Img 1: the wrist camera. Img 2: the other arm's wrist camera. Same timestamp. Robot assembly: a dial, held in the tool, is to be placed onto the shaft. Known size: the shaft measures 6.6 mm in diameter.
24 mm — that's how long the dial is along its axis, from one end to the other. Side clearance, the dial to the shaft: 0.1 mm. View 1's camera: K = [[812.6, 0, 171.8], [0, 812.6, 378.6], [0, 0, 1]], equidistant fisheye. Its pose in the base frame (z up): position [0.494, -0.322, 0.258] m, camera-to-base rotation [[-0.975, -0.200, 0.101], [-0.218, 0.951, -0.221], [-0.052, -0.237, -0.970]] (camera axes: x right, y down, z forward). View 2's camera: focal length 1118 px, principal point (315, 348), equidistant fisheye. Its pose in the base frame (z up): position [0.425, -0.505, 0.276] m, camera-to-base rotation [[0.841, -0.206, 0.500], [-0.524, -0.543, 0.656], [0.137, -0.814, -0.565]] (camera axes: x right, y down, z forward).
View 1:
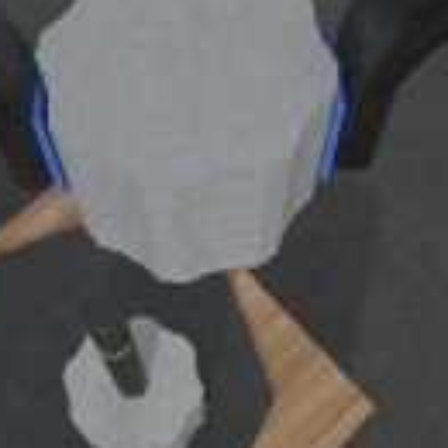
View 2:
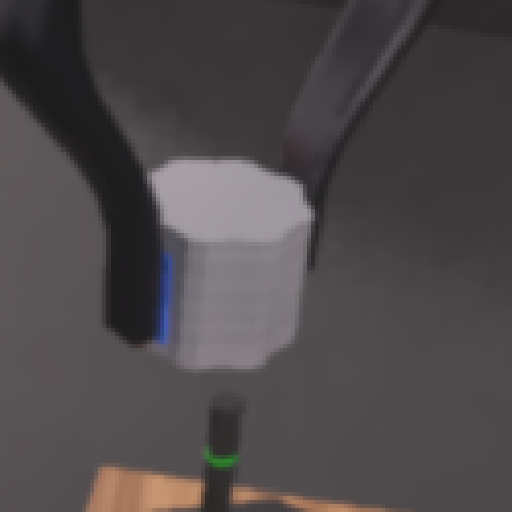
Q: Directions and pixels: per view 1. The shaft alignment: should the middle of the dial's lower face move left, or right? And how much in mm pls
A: left, 16.2 mm
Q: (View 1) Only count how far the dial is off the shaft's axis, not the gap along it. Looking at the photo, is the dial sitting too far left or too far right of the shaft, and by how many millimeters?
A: Too far right, 16.2 mm
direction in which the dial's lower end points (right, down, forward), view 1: [0.05, 0.24, 0.97]
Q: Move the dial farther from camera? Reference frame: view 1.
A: No
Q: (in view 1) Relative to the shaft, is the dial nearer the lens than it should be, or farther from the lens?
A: Farther
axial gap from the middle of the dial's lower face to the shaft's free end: 28.8 mm
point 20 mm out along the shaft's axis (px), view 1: (81, 263)
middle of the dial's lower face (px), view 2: (209, 321)
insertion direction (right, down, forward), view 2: [-0.14, 0.81, 0.56]
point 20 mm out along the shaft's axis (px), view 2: (237, 315)
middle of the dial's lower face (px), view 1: (192, 171)
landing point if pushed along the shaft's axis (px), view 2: (196, 450)
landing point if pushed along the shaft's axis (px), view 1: (197, 259)
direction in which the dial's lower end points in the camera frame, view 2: [-0.14, 0.81, 0.56]
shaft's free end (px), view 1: (101, 311)
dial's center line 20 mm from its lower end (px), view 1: (186, 78)
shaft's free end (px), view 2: (227, 399)
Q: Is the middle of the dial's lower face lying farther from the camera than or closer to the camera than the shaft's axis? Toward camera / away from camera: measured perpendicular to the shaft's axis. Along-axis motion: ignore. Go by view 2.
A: closer
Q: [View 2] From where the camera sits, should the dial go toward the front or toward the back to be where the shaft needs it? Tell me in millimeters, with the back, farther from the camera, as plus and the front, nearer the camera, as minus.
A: +16.2 mm
